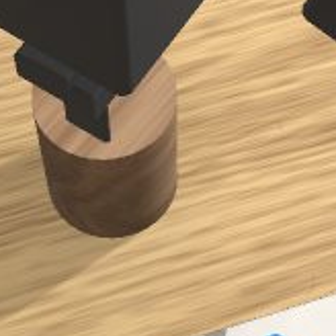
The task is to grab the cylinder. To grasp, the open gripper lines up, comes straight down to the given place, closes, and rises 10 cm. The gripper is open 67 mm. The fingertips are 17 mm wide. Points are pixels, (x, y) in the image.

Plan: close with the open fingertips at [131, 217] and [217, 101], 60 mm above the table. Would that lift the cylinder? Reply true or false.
false
